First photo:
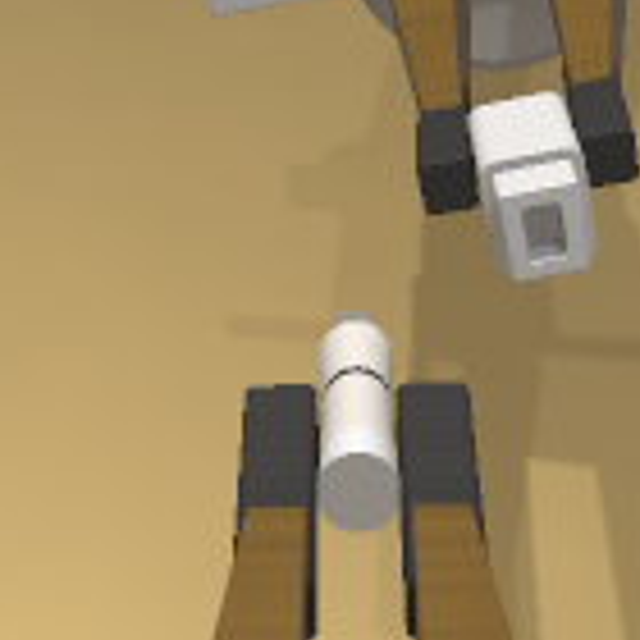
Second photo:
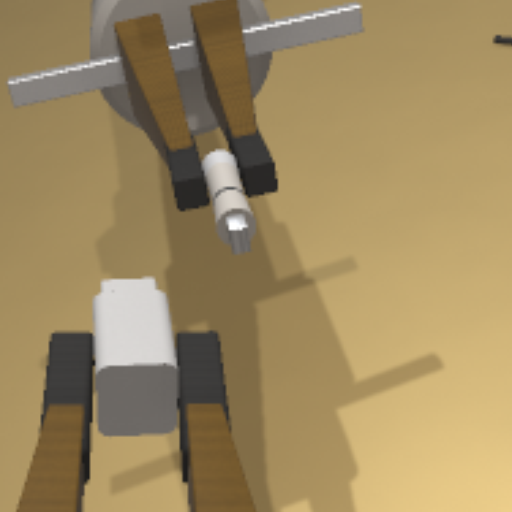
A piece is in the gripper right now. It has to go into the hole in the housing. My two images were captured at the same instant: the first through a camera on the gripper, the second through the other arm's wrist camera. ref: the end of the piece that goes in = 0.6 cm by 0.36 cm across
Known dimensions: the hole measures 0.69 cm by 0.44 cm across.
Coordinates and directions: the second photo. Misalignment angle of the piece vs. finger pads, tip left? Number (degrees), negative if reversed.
0
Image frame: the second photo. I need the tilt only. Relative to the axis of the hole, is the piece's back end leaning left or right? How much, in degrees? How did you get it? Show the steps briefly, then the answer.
Tip at [240, 241]
20 mm back along its center line: [225, 188]
If it were straight, that would be at [225, 188]
The difference has a component of 0.0 px left
At about 4.8 px/mm, that's 0.0 / 4.8 = 0.0 mm
Its back end leans asin(0.0 / 20) = 0° that way
Final answer: 0°
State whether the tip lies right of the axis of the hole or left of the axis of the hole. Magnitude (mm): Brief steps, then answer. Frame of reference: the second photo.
Tip at [240, 241], hole at [128, 304]
Gap along the axis ≈ 17.1 mm
Pushed straight in, it lands at [256, 295]
Its miss has a component of 127.2 px right
Scale that way ≈ 5.72 px/mm
Offset = 127.2 / 5.72 = 22.2 mm
Final answer: right, 22.2 mm
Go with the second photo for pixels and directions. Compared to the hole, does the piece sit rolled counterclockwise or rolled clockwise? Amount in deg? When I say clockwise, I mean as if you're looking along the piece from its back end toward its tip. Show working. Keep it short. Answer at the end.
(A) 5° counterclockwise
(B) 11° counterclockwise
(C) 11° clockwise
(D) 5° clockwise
Across its tip, its midline runs from [231, 243] to [249, 239]
Matched to the hole, that would run from [231, 241] to [249, 240]
So it's rolled about 11° clockwise
Final answer: C
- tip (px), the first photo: [355, 335]
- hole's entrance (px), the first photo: [545, 233]
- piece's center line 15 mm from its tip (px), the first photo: [357, 411]
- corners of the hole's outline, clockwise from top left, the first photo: [521, 210], [559, 202], [568, 255], [530, 262]
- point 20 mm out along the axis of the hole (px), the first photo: [568, 317]
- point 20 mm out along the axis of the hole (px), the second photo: [122, 241]
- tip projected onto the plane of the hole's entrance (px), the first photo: [354, 263]
